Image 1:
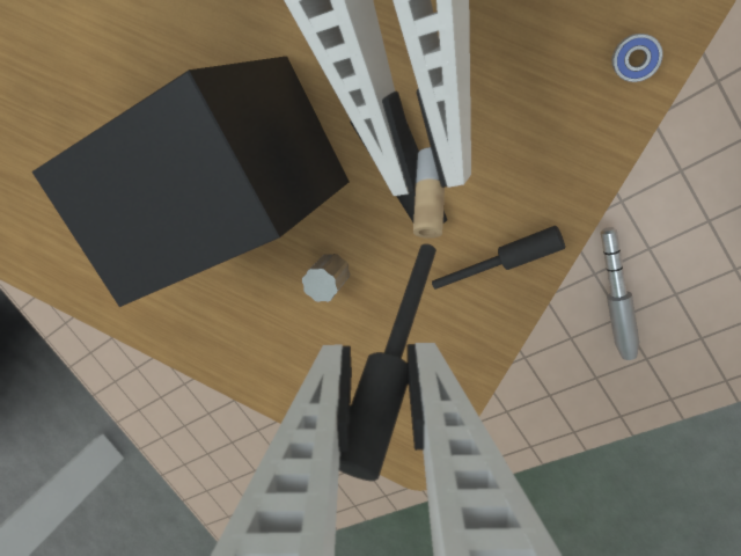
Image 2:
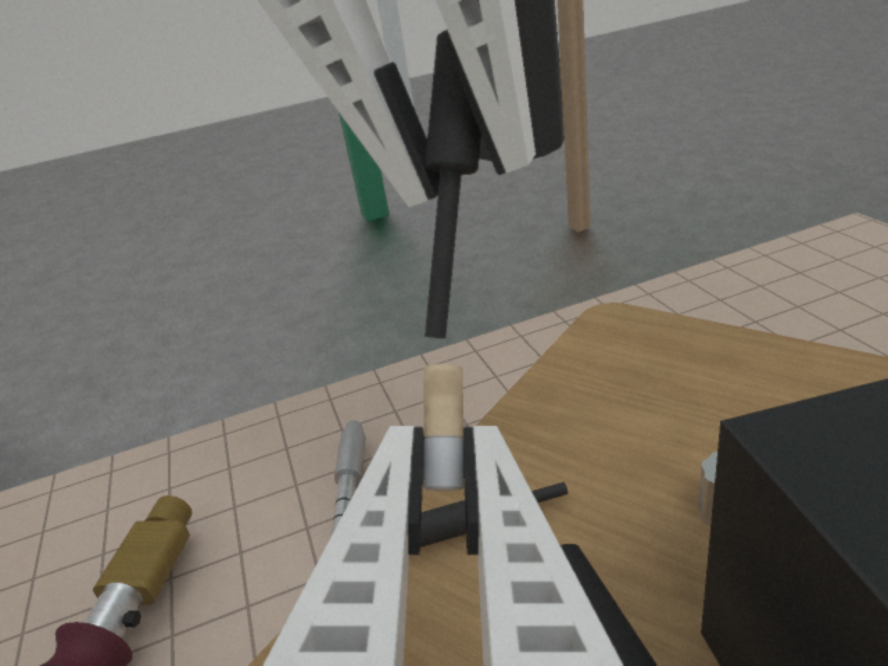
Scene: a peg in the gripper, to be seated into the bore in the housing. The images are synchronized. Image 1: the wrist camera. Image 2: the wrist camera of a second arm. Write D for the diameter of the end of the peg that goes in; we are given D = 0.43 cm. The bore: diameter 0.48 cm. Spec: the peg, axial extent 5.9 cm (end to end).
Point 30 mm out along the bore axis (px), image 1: [421, 342]
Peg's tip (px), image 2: [435, 337]
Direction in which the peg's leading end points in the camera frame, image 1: [0.31, -0.81, 0.49]
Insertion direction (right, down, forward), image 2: [0.00, 0.96, -0.28]
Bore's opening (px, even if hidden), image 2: [443, 368]
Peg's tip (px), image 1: [428, 248]
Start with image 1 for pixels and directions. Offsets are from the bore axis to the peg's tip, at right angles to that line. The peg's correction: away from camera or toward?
Away from the camera.
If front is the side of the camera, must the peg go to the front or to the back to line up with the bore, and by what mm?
To the back, 3.1 mm.
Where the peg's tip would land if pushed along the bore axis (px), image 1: [429, 228]
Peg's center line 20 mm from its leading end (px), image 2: [444, 238]
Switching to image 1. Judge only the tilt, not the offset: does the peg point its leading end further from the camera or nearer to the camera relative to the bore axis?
Further
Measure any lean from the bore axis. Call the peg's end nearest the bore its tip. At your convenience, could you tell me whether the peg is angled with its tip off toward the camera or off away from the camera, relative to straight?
Away
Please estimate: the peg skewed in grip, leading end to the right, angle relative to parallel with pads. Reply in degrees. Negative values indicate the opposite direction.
19
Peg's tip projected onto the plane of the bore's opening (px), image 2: [435, 365]
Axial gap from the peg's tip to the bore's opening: 5.8 mm
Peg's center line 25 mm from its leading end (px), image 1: [400, 331]
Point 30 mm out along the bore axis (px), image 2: [443, 232]
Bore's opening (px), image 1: [427, 232]
